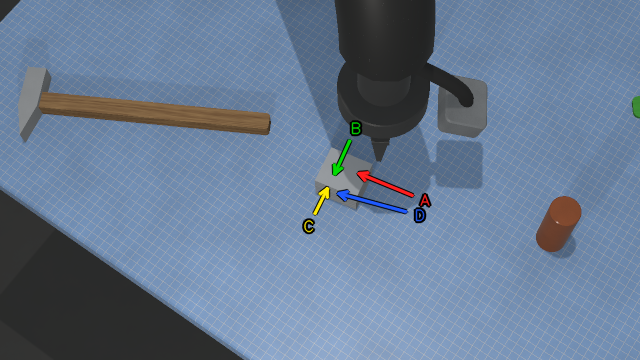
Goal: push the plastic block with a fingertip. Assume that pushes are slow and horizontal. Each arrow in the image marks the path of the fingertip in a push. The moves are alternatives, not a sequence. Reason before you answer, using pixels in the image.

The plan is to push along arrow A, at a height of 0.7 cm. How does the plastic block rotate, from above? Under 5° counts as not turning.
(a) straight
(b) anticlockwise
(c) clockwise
Center of mass: (343, 178)
Path: (412, 195) to (359, 173)
Looking along the push, its line passes 1.6 cm right of the center of mass.
Pushing on the right turns it counterclockwise.
Answer: b

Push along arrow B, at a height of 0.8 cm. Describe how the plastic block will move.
Center of mass: (343, 178)
Path: (349, 140) to (334, 173)
Looking along the push, its line passes 1.2 cm right of the center of mass.
Pushing on the right turns it counterclockwise.
Answer: It slides, and turns counterclockwise by about 30° (seen from above).
